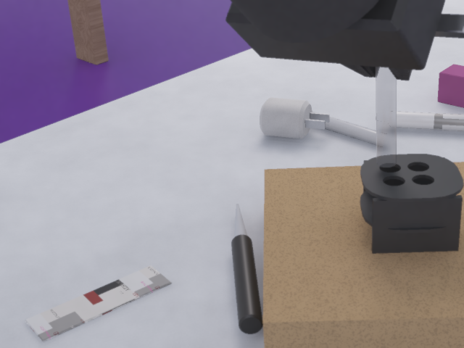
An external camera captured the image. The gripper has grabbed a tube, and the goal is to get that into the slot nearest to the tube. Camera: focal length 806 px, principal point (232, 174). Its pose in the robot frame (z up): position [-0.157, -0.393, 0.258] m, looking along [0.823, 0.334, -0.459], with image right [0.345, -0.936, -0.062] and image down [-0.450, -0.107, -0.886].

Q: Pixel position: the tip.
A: (386, 163)
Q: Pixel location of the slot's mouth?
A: (390, 167)
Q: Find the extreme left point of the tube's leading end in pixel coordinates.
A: (377, 163)
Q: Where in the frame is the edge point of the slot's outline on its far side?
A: (390, 162)
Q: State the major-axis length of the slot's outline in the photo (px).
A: 22 px
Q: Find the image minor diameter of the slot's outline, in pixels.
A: 10 px
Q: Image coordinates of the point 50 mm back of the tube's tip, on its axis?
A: (386, 72)
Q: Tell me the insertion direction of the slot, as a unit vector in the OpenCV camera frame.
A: [0.06, 0.89, 0.46]
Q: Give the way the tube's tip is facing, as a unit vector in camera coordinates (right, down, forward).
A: [0.09, 0.90, 0.43]
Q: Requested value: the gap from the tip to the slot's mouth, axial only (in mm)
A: 3 mm
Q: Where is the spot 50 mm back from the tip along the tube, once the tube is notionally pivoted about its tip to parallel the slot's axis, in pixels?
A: (389, 73)
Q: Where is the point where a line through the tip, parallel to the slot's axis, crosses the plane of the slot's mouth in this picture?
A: (386, 169)
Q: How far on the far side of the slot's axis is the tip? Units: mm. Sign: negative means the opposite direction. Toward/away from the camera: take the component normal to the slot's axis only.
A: -2
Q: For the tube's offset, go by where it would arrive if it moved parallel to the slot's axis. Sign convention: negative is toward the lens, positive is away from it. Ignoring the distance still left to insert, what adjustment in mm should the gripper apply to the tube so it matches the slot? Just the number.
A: 2
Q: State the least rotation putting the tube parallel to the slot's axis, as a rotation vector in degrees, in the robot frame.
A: [2, -1, 0]
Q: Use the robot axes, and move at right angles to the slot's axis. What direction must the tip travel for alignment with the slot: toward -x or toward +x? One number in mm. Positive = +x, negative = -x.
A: 2
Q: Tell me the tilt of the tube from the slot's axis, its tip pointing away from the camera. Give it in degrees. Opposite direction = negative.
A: -1
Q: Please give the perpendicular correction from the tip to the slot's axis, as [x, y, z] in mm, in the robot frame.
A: [2.4, -1.5, 0.0]
